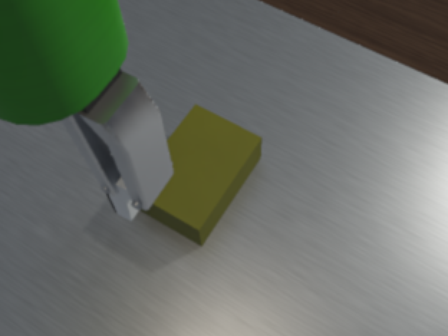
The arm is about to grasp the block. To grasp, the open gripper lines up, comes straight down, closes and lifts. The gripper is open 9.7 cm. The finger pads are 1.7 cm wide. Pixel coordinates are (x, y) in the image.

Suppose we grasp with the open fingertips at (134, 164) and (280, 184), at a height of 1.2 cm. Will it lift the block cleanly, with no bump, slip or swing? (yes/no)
yes
